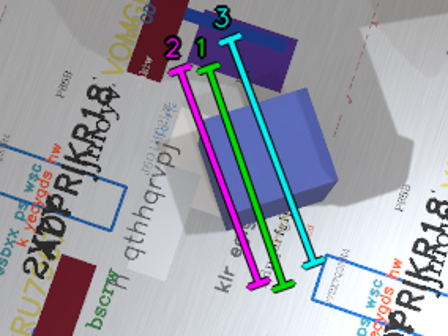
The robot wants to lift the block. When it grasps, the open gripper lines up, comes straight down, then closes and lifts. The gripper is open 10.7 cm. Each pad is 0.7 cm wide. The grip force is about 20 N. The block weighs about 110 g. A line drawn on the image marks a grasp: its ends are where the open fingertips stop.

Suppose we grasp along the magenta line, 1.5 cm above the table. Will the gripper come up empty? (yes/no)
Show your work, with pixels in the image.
Open fingertips: [179, 69] and [258, 283]
Way in: clear.
The fingers overlap it by 4.0 cm from their tips.
Width at the pads: 4.3 cm
Once gripped, the pads press on it head-on.
Weight: about 110 g
Center of mass: [265, 161], 2.3 cm horizontally from the middle of where it's gripped
The pads can hold that.
Answer: no
